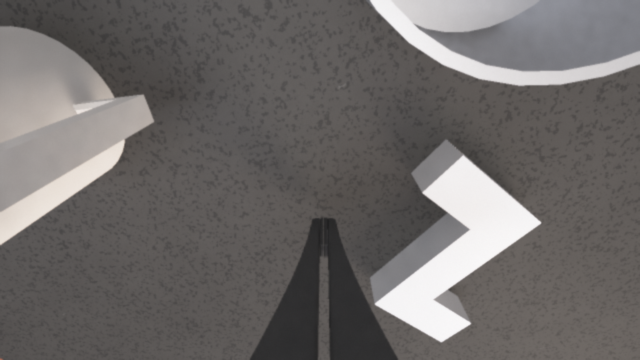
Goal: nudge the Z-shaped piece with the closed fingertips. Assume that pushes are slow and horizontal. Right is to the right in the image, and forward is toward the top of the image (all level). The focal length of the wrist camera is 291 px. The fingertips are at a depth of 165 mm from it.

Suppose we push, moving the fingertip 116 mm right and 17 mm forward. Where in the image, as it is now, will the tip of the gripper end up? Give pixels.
(540, 198)

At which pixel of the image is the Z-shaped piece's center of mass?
(443, 254)

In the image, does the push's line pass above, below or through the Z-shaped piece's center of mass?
Above it

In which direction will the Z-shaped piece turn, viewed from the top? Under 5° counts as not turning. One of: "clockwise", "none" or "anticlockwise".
clockwise
